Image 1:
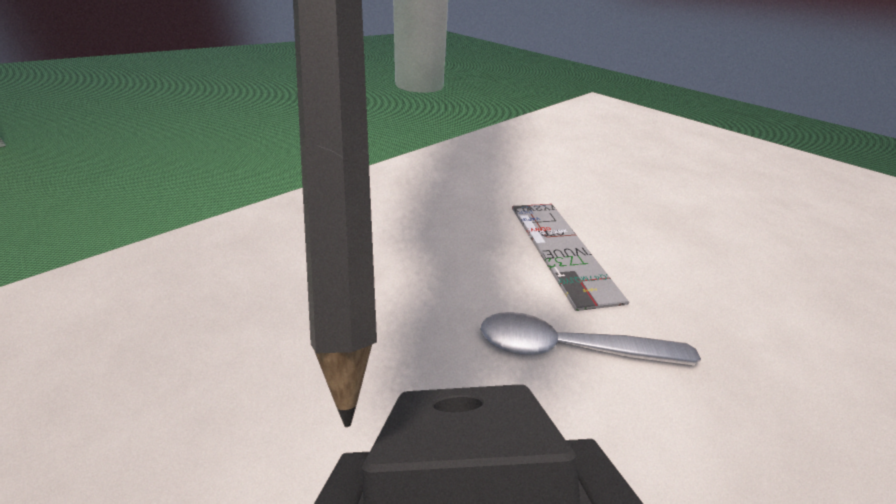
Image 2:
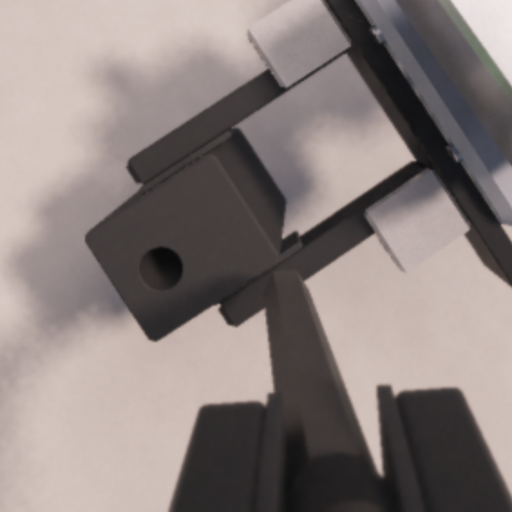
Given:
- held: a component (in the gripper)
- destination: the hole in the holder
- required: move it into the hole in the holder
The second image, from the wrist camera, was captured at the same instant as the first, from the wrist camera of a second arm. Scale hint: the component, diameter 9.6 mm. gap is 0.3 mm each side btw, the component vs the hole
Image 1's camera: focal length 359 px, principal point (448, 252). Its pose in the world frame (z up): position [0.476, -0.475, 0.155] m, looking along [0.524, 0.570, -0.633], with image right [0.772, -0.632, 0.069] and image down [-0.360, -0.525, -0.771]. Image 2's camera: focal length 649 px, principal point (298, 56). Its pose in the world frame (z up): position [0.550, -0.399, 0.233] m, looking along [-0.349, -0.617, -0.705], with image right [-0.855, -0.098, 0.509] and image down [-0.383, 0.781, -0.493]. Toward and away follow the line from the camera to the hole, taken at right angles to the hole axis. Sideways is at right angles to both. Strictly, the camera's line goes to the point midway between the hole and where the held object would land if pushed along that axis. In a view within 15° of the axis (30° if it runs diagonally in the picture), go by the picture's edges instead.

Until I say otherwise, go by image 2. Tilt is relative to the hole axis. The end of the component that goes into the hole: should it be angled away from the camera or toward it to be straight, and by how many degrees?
Toward the camera, 7.1°

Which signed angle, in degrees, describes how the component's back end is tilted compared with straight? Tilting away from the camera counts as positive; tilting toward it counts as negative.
-7.1°

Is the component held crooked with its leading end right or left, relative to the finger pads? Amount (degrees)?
Left, 5.7°

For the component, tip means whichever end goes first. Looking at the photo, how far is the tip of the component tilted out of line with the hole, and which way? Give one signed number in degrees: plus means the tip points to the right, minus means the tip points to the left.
-2.9°

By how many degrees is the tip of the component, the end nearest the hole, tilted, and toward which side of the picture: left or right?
2.9° to the left

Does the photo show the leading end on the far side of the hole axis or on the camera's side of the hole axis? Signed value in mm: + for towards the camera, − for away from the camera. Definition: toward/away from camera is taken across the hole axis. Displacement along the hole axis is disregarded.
10.5

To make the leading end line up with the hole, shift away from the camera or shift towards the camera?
Away
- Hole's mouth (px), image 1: (458, 403)
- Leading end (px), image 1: (347, 425)
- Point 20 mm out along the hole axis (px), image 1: (451, 306)
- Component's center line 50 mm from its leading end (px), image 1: (330, 72)
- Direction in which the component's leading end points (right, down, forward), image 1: [0.04, 1.00, 0.04]
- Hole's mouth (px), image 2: (160, 269)
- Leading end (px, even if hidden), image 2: (282, 277)
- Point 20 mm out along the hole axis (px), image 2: (139, 301)
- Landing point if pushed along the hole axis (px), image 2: (283, 269)
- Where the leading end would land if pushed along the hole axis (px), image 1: (349, 464)

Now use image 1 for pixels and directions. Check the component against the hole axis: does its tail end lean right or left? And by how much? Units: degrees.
Right, 0.7°
